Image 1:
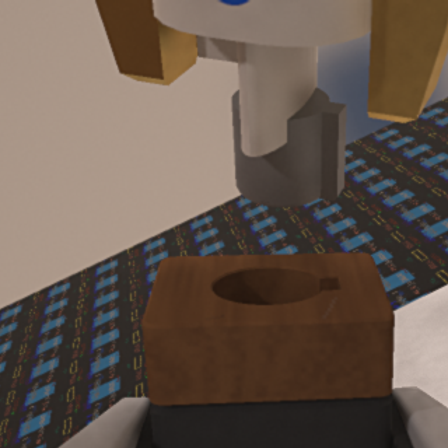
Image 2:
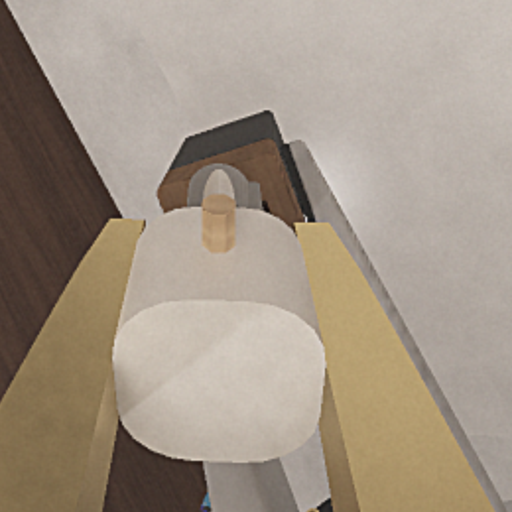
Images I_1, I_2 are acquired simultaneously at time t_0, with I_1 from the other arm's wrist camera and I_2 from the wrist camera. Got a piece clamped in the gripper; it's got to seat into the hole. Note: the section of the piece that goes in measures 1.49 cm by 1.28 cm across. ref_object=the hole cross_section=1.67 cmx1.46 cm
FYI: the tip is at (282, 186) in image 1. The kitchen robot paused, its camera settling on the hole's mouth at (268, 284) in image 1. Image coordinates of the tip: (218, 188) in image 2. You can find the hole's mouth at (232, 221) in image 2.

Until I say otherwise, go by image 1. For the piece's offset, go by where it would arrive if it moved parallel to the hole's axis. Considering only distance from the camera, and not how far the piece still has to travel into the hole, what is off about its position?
It is too far from the camera
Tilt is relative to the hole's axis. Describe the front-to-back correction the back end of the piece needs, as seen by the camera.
Leaning away from the camera
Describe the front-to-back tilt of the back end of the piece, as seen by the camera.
Leaning toward the camera
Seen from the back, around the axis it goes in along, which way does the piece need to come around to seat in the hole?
Counterclockwise
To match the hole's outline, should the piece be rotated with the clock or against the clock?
against
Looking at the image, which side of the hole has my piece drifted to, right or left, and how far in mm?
Right, 2.2 mm
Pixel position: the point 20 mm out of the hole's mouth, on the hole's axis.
(263, 129)
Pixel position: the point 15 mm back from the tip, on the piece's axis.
(280, 80)
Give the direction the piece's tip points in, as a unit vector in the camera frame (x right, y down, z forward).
[-0.04, 0.78, 0.62]
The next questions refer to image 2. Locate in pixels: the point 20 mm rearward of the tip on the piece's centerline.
(218, 259)
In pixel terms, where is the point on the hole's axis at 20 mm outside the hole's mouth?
(225, 270)
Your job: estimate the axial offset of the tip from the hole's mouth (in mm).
10.0
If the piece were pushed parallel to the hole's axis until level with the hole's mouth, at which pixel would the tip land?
(222, 170)
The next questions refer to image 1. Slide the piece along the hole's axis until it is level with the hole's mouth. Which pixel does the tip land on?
(284, 255)
